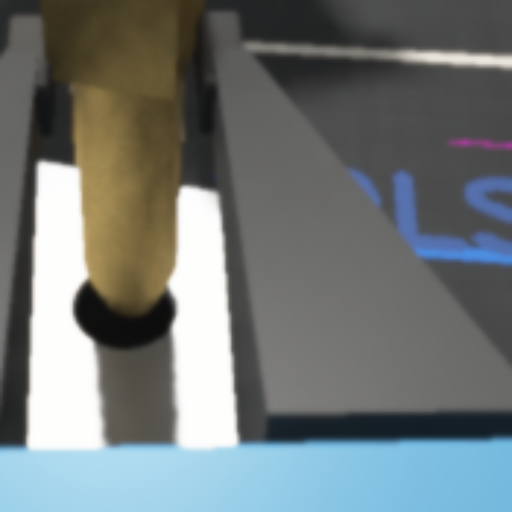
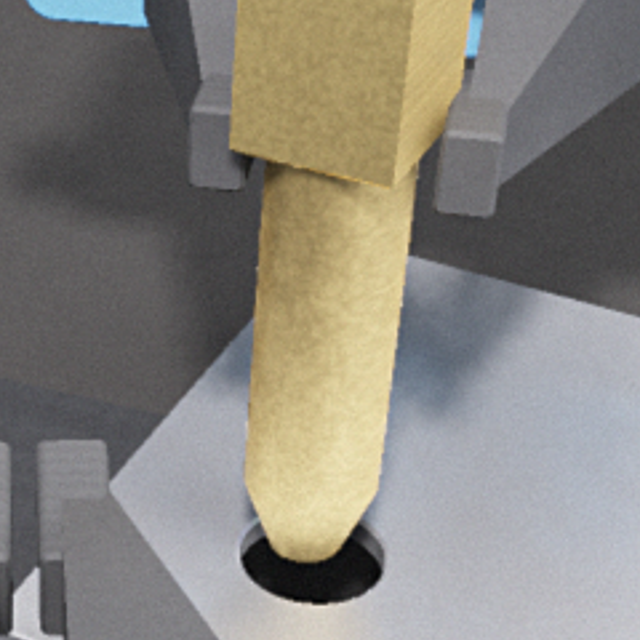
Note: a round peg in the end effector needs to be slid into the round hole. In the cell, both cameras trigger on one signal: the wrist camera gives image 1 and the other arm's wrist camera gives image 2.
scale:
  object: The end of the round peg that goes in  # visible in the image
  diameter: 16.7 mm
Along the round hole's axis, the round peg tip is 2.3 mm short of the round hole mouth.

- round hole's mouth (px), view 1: (125, 305)
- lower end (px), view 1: (131, 295)
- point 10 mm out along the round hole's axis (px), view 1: (123, 268)
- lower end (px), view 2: (304, 539)
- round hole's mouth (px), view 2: (312, 553)
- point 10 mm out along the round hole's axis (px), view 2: (319, 493)
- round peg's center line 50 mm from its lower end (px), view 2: (338, 191)
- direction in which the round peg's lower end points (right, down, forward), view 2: [0.02, 0.77, 0.63]
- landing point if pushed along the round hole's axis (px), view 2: (303, 553)
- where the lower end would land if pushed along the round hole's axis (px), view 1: (131, 303)
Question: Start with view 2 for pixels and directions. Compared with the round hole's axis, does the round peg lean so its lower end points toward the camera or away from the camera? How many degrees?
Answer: toward, 2°
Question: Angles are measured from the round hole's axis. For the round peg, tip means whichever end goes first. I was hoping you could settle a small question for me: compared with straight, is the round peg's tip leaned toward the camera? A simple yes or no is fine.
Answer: Yes
